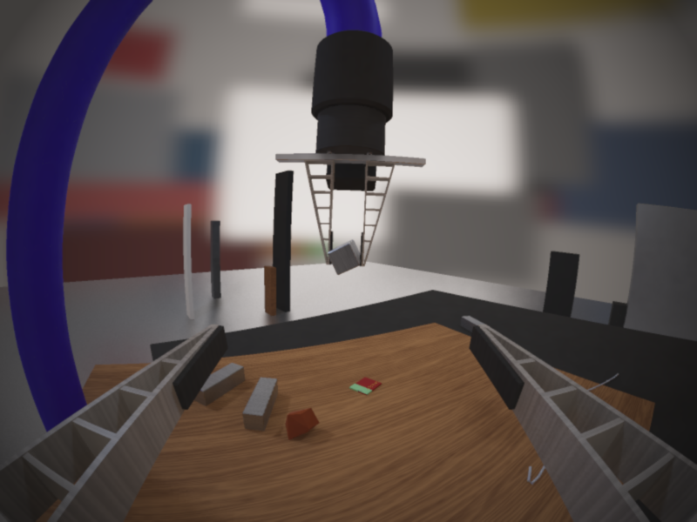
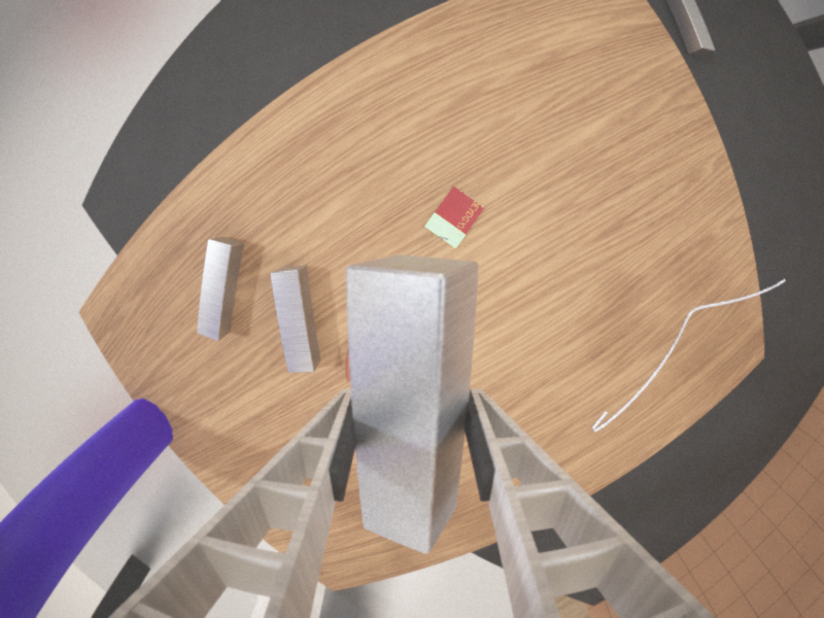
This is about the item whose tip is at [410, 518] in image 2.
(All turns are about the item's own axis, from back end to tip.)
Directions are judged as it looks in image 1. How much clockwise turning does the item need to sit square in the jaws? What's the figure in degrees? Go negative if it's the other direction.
27

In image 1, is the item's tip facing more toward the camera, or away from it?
Toward
